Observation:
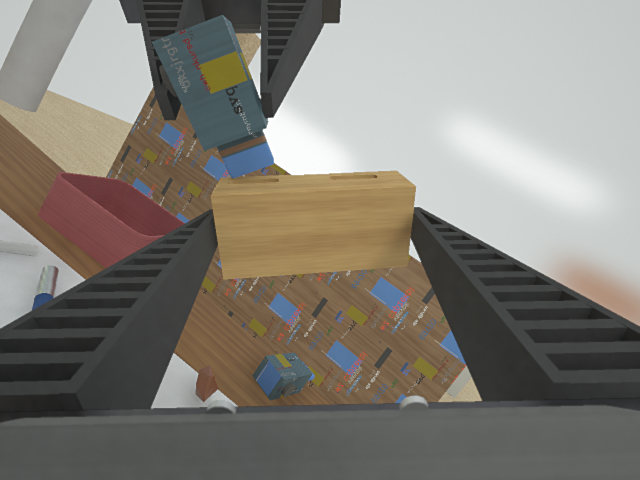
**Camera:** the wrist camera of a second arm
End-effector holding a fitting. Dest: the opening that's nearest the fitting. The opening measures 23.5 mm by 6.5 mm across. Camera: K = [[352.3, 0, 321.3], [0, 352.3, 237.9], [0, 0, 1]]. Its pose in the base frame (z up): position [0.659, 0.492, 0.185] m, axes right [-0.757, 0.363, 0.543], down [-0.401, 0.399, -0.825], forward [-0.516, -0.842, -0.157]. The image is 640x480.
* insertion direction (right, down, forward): [0.01, 0.90, 0.43]
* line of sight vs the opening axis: 74.1°
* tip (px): (253, 170)
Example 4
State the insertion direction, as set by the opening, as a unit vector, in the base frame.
[-0.59, 0.00, -0.81]
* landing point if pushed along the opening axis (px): (254, 178)
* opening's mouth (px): (253, 181)
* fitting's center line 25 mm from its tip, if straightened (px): (248, 114)
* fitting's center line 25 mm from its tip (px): (231, 118)
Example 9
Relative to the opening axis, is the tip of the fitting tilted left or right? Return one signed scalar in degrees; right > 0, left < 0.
17.8
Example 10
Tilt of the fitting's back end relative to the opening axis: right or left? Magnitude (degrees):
17.8° left
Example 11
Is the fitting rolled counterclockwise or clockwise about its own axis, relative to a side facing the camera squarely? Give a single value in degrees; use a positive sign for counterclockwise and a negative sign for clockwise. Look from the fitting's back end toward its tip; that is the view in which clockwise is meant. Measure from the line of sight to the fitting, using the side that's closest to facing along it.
-10.0
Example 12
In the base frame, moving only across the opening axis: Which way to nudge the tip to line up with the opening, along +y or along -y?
+y
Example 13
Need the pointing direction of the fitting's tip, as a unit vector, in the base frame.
[-0.80, 0.08, -0.59]
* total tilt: 17.8°
